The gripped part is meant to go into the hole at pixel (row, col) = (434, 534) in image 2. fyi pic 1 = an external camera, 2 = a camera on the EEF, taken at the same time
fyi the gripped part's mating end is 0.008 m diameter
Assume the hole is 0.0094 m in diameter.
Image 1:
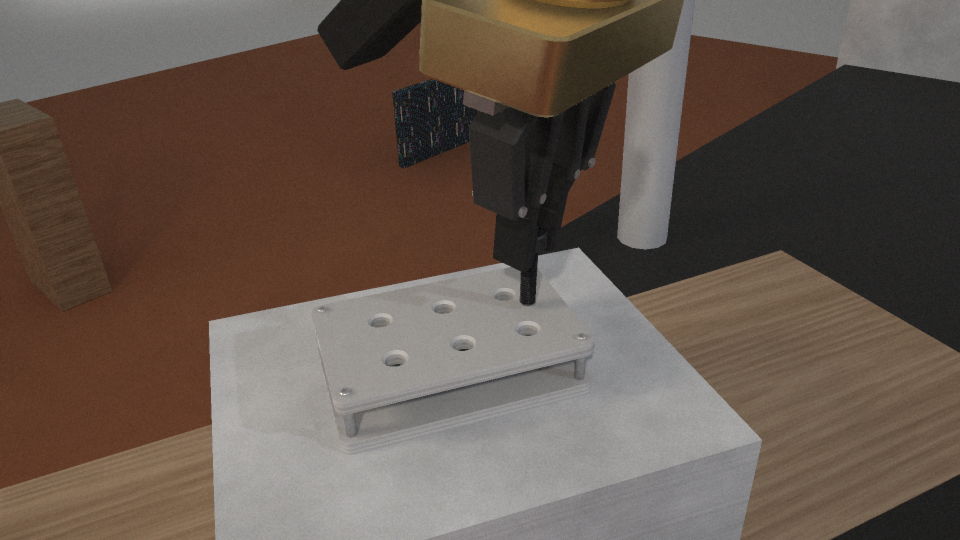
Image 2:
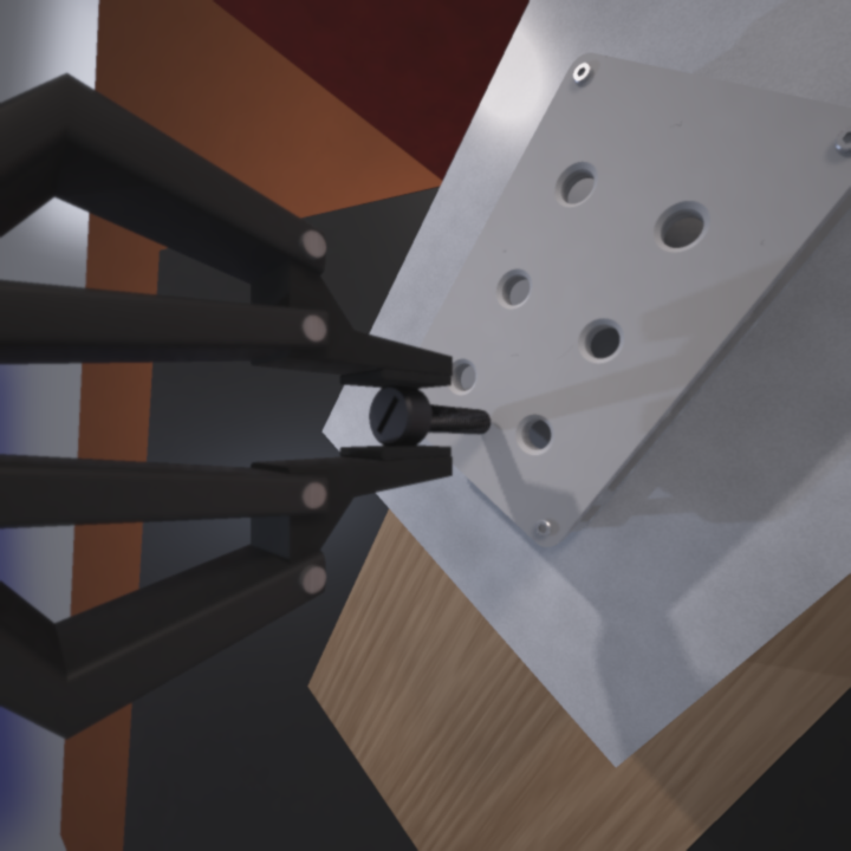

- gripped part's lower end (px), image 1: x=527, y=301
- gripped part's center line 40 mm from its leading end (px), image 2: x=389, y=415
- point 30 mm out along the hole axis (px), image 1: x=503, y=242

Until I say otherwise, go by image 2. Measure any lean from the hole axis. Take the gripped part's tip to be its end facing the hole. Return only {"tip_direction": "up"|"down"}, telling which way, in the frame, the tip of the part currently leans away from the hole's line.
{"tip_direction": "down"}

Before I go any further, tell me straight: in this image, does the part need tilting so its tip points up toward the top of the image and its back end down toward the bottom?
Yes
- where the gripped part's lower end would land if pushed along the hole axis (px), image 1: x=527, y=307

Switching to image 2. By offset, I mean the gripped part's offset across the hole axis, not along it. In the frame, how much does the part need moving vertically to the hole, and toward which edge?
4.0 mm, toward the bottom edge

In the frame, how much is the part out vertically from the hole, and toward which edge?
4.0 mm, toward the top edge
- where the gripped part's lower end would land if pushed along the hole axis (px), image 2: x=486, y=422

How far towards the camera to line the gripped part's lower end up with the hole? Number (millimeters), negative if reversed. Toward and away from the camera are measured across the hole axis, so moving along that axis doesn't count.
+16.2
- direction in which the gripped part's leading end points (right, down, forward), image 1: [0.00, 0.82, 0.57]

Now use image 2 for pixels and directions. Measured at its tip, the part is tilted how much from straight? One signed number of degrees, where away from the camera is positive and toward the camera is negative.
-4°

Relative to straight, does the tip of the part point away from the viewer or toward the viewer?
toward
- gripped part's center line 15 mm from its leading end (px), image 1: x=528, y=276
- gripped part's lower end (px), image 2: x=481, y=422
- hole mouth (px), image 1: x=504, y=294
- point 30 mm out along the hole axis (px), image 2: x=484, y=436
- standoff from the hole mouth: 3.4 mm

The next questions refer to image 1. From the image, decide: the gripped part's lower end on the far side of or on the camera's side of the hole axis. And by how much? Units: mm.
camera's side, 12.0 mm
